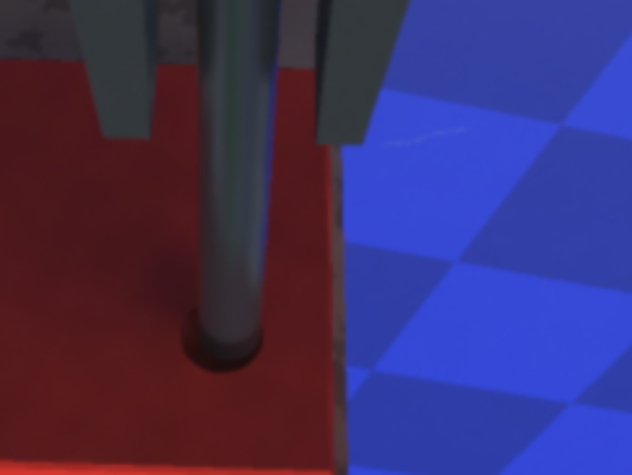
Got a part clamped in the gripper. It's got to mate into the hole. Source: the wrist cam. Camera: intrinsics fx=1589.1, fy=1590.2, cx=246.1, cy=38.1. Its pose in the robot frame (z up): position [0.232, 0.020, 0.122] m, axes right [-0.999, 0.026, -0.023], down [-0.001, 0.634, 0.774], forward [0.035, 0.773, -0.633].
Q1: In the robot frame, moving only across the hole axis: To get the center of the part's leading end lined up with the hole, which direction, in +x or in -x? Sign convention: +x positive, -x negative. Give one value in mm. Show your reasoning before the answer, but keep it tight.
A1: Move right ≈ -0.6 mm, along [-1.00, 0.05, -0.01]
Move away from the camera ≈ -0.3 mm, along [0.01, 0.00, -1.00]
x: -0.6 × -1.0 + -0.3 × 0.01 = 0.6 mm
=> 0.6
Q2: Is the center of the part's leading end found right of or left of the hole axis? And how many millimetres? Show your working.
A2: Tip at (229, 331), hole at (221, 335)
Gap along the axis ≈ 0.2 mm
Pushed straight in, it lands at (229, 332)
Its miss has a component of 7.3 px right
Scale that way ≈ 12.25 px/mm
Offset = 7.3 / 12.25 = 0.6 mm
=> Right, 0.6 mm
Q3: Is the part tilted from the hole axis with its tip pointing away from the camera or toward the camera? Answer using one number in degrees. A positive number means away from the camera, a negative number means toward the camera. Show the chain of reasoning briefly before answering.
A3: If it were straight, the part would be seen about 29° from end-on
It's seen about 29° from end-on
Its tail end leans 29 - 29 = 0°
=> 0
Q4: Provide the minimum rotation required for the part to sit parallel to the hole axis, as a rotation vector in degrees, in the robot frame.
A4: [0, 0, 0]
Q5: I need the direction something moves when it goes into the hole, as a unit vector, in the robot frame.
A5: [0.05, 1.00, 0.00]
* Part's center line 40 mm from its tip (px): (238, 15)
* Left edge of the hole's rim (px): (180, 334)
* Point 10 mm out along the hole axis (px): (223, 271)
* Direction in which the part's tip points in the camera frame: [-0.02, 0.63, 0.77]
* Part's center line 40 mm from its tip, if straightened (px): (239, 15)
